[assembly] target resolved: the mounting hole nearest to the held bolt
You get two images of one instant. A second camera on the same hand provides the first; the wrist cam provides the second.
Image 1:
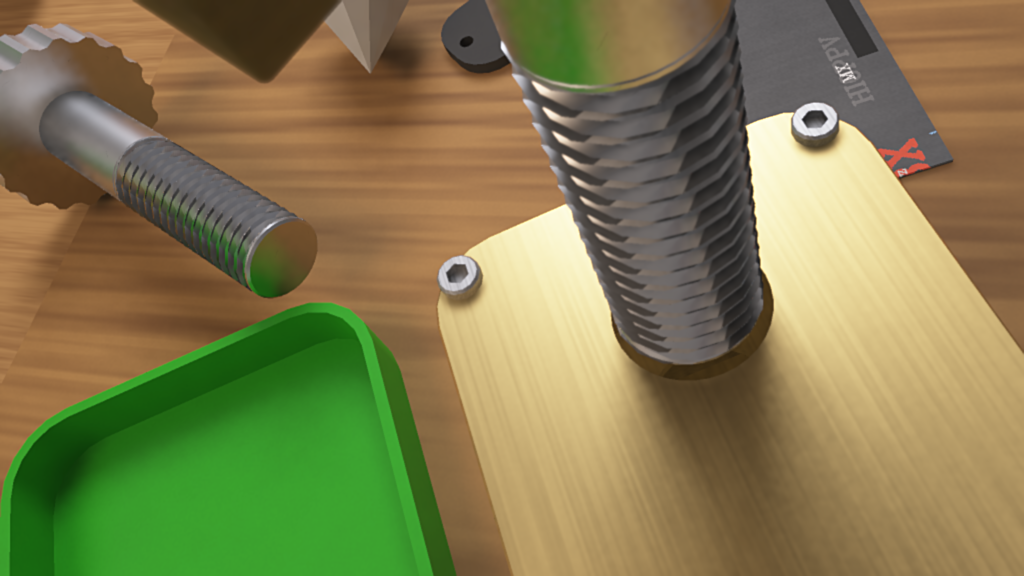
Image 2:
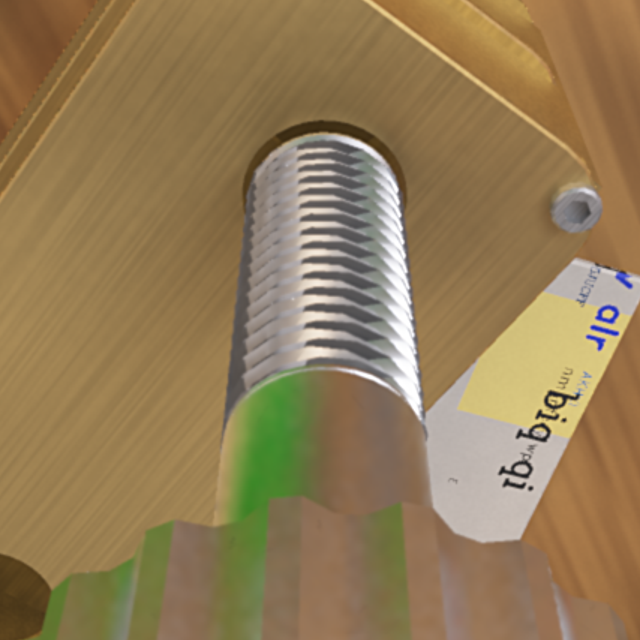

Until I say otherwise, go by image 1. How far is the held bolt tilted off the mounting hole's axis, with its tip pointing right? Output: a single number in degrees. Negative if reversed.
0
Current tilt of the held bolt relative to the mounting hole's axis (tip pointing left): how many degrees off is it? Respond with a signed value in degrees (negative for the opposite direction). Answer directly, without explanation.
0
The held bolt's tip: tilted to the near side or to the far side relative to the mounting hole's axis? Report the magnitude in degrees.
0°
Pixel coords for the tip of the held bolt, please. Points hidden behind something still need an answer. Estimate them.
(686, 299)
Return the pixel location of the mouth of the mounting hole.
(690, 306)
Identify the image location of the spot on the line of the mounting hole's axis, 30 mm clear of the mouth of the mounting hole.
(656, 172)
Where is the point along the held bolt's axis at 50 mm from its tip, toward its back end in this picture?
(618, 21)
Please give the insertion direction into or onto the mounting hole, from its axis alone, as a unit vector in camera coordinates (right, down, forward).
[0.28, 0.48, 0.83]
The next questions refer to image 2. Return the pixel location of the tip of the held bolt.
(325, 200)
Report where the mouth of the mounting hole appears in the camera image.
(324, 197)
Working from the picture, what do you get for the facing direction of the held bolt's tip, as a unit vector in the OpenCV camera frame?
[0.00, -0.53, 0.85]
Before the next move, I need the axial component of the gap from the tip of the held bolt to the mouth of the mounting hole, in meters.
0.0016 m
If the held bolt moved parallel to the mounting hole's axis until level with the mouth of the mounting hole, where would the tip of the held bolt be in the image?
(325, 194)
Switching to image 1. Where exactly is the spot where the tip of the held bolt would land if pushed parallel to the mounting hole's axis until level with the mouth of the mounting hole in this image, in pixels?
(688, 304)
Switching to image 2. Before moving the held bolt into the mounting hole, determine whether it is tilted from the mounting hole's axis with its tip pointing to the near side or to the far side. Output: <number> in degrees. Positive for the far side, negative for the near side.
0
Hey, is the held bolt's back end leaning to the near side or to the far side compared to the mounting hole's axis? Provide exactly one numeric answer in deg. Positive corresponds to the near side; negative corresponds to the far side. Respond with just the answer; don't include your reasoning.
0
